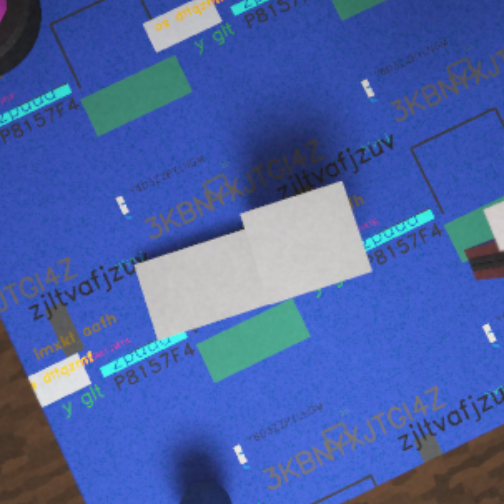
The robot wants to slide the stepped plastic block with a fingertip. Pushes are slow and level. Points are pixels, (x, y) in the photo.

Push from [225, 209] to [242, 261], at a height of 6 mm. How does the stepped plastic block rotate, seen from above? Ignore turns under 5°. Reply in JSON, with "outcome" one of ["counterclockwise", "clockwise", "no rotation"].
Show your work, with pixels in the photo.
In the photo, it goes mostly down.
The center of mass is at [285, 254].
The push's line passes left of the center of mass.
Pushing down, left of the center of mass, turns it counterclockwise.
Answer: {"outcome": "counterclockwise"}
